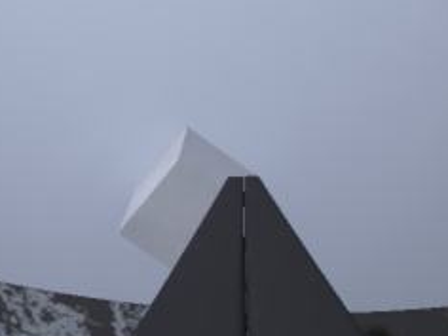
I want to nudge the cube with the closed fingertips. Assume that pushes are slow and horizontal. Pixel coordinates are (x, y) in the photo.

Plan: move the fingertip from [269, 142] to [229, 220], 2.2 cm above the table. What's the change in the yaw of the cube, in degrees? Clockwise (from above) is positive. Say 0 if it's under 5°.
49

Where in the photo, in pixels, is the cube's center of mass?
[193, 205]
